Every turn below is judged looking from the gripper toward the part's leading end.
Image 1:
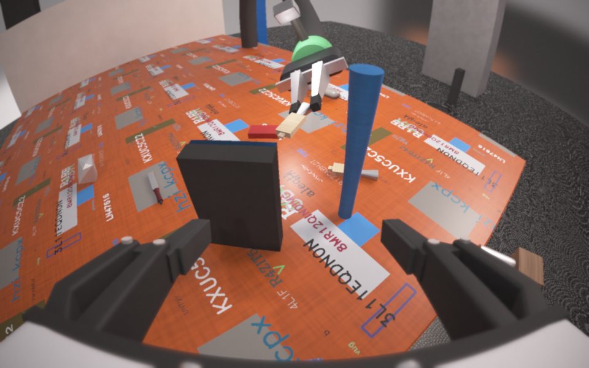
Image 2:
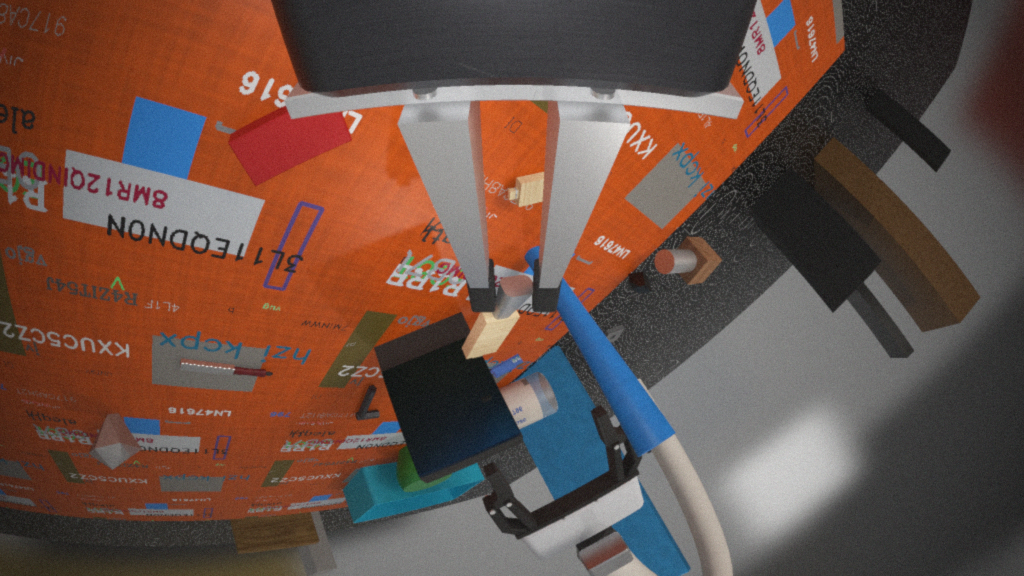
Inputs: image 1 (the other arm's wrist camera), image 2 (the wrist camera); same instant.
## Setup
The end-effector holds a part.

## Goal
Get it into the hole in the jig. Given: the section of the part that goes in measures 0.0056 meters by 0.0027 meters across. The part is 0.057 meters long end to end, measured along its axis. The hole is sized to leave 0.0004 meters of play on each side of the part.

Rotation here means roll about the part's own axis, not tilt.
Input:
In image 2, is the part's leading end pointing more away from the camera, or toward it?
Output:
away
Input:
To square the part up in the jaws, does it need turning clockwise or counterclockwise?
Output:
clockwise
